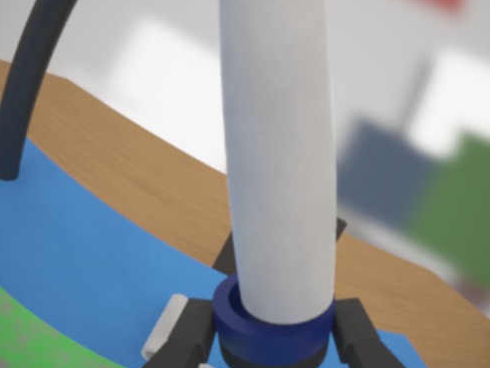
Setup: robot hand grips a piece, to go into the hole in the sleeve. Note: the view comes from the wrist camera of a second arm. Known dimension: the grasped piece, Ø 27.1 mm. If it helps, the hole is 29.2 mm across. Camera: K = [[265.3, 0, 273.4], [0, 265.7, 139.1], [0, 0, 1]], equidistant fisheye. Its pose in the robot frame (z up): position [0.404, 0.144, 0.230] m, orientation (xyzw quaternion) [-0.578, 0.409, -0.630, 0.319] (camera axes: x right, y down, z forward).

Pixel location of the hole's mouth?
[273, 295]
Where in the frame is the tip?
[287, 292]
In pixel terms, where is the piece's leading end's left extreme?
[242, 293]
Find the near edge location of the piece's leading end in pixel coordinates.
[288, 323]
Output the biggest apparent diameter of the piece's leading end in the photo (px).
92
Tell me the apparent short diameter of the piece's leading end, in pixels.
54
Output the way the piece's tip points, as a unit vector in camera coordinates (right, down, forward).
[0.06, 0.99, 0.10]
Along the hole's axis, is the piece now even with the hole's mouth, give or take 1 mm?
no
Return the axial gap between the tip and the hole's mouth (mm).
4.5
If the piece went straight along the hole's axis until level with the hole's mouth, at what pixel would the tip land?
[287, 304]
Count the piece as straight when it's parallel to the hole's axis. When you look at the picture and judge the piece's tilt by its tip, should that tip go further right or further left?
The tip should go further left.
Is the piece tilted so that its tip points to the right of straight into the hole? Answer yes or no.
yes
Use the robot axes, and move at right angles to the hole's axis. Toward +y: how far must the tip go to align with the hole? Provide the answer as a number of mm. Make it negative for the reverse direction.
3.0
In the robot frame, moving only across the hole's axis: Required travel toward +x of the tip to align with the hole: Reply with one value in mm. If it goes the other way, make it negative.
4.9
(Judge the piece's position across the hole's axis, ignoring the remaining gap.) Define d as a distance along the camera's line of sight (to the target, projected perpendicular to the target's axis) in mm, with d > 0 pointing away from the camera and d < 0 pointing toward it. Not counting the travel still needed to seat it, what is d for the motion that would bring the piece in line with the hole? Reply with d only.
4.4
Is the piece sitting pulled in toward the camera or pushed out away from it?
Pulled in toward the camera, 4.4 mm.
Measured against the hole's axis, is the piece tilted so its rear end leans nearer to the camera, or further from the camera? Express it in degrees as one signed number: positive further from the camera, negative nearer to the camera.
-1.4
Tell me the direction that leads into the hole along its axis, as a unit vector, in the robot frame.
[0.00, -0.47, -0.88]
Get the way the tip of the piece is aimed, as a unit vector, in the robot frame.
[0.02, -0.52, -0.85]
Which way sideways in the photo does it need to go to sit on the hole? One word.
left
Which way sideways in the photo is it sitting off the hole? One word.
right
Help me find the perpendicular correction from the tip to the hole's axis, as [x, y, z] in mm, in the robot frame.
[4.9, 3.0, -1.6]
